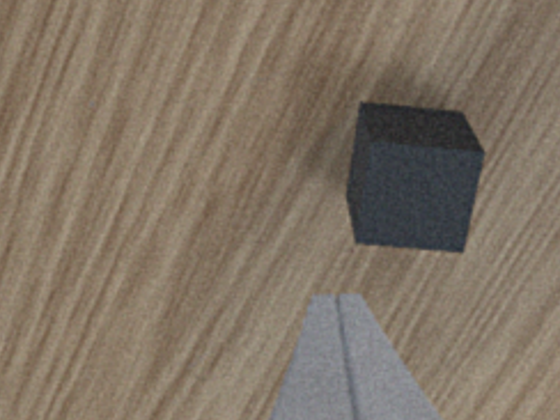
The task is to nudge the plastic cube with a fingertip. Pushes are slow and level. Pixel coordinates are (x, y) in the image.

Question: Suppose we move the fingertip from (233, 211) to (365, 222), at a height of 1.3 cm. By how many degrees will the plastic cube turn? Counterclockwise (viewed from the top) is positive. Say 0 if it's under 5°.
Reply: 18
